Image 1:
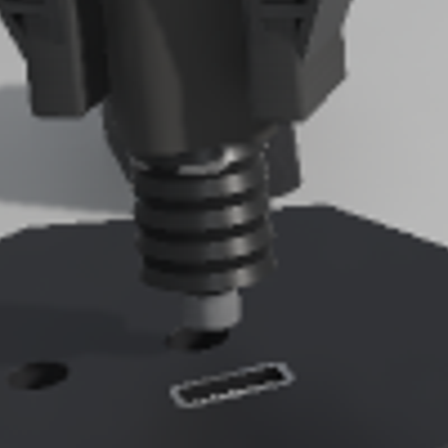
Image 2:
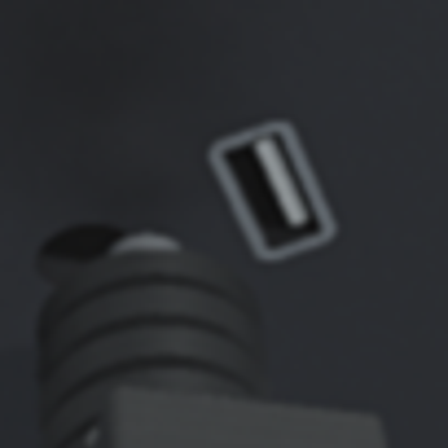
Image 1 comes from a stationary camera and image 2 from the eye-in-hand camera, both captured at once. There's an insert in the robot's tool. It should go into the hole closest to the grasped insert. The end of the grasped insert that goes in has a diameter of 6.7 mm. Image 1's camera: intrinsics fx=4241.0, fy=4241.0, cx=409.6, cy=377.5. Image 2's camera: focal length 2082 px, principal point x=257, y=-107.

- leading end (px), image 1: x=212, y=320
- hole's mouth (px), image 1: x=197, y=337
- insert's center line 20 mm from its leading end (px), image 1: x=197, y=158
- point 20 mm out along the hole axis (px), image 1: x=173, y=182
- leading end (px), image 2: x=144, y=266
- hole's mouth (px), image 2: x=86, y=259
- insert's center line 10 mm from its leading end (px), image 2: x=152, y=367
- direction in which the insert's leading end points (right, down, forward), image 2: [-0.10, -0.56, 0.82]
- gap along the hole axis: 3.8 mm
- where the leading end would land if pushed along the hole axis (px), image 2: x=138, y=230
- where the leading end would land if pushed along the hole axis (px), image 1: x=216, y=349
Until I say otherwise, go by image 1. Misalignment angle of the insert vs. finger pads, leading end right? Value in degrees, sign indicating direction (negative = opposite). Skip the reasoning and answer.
0
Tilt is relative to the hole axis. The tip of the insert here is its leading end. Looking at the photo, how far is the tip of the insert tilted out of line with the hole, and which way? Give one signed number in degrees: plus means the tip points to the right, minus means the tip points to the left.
-3°
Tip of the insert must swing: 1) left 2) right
2
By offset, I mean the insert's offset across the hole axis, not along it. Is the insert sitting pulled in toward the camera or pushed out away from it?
Pulled in toward the camera, 4.3 mm.
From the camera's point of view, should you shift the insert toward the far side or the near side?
The far side
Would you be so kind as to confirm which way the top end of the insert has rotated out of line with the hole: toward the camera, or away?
Away
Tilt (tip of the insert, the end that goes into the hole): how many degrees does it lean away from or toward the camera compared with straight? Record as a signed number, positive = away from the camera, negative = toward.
-4°
